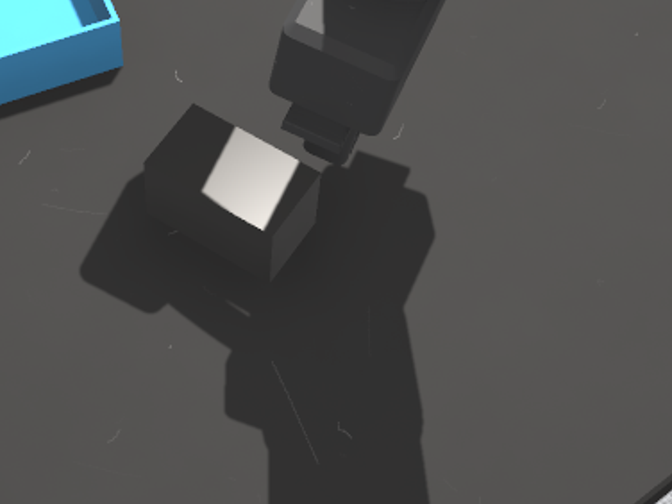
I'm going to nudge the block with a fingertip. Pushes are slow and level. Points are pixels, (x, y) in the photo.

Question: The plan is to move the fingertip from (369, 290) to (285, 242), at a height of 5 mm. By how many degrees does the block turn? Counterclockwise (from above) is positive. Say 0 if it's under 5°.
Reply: 0
